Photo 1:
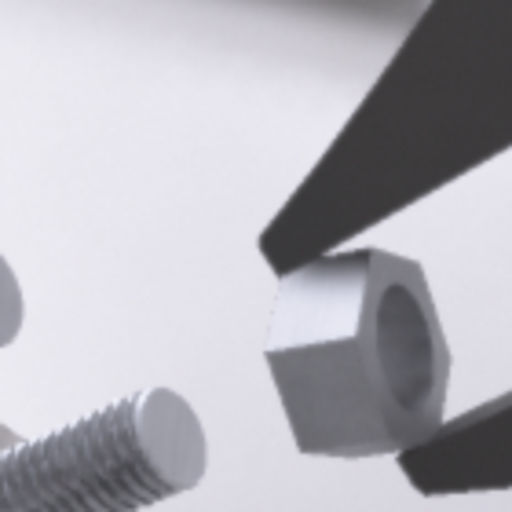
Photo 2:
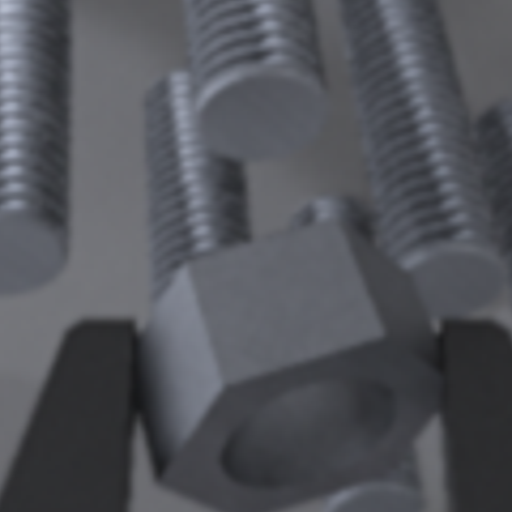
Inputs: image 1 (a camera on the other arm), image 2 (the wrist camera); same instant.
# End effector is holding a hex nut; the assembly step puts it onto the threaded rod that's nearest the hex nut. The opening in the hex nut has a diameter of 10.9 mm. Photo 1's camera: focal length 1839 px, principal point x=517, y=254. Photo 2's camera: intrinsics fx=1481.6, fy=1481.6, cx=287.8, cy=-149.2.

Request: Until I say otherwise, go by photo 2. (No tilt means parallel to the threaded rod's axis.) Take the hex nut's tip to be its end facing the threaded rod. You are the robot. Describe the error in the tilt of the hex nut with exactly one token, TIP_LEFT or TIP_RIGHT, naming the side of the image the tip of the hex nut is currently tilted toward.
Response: TIP_LEFT
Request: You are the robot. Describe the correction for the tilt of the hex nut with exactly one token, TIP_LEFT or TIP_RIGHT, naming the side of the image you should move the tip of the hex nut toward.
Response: TIP_RIGHT
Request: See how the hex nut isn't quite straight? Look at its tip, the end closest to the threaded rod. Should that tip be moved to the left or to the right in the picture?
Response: Right
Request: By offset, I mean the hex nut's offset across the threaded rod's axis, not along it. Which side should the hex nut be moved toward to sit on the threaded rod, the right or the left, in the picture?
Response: right
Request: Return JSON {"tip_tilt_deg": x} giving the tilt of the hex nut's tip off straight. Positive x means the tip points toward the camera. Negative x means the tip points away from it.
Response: {"tip_tilt_deg": 2}
